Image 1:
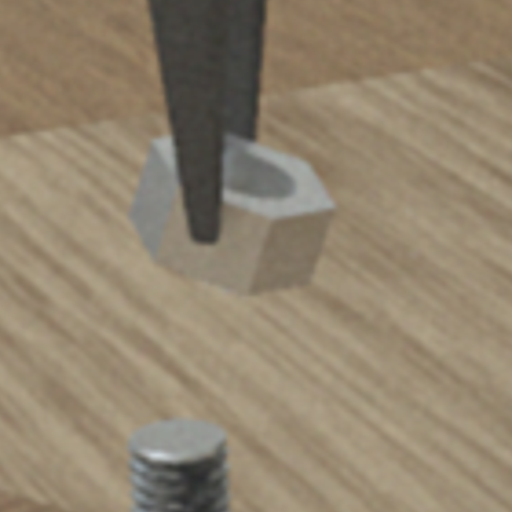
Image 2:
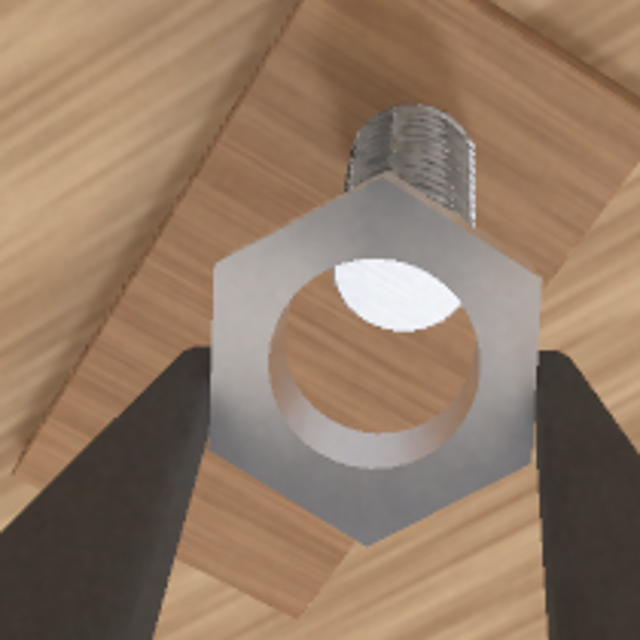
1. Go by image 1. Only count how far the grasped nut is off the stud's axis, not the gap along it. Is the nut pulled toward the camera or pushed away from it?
pulled
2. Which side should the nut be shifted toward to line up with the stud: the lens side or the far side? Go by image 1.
the far side
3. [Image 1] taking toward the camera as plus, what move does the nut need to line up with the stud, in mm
-0.8 mm
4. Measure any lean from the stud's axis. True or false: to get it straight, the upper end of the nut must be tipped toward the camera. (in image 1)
False
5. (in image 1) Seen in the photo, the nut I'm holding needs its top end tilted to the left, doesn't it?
Yes
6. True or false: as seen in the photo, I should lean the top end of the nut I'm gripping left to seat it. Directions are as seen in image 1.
True
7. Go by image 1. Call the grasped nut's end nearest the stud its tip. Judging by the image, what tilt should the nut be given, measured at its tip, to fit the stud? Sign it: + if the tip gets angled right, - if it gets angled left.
19°
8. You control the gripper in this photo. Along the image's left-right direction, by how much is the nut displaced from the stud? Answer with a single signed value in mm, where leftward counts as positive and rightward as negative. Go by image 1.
-7.4 mm
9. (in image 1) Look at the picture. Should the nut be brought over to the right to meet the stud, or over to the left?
left
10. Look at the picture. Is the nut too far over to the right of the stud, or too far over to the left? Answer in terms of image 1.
right
